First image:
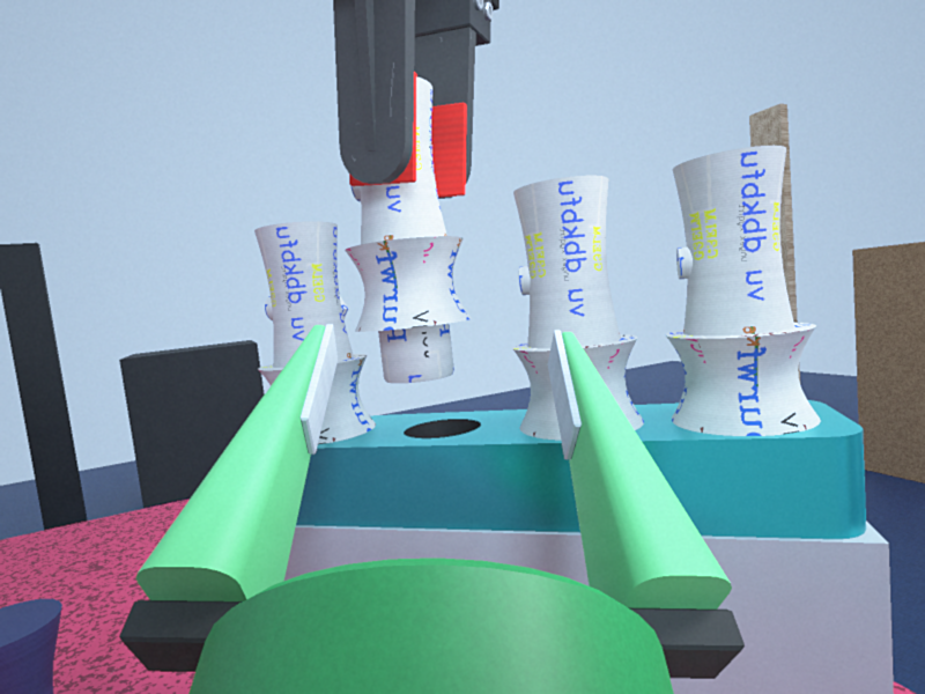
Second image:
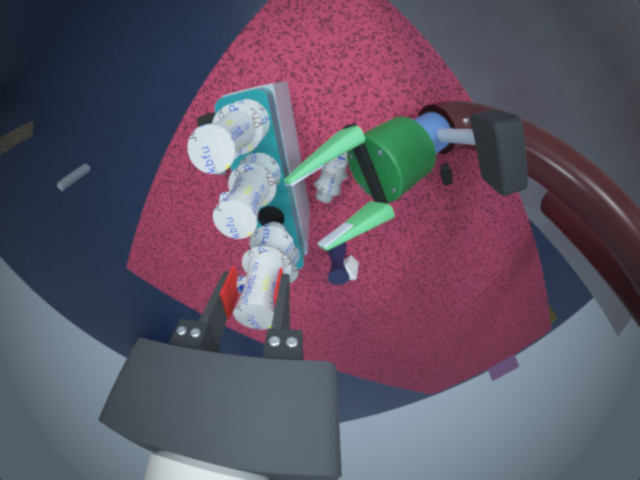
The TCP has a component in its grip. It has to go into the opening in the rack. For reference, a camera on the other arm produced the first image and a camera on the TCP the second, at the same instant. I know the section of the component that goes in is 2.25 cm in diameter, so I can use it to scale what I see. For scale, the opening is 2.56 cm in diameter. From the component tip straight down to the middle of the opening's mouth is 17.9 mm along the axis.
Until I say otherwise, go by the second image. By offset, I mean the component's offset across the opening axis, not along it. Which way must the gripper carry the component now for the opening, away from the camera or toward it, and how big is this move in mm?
Toward the camera, 1.4 mm.

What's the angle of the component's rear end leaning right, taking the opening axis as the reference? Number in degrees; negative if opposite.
0.0
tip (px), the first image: (419, 377)
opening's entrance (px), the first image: (442, 428)
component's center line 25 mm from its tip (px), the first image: (410, 298)
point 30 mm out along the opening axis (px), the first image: (432, 336)
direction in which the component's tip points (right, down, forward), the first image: [0.10, 0.99, 0.09]
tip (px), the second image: (274, 232)
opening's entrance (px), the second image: (270, 217)
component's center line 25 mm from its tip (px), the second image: (269, 251)
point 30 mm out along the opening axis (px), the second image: (265, 237)
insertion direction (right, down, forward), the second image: [0.00, -0.61, 0.79]
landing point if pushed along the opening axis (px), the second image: (277, 220)
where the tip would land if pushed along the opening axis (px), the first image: (425, 432)
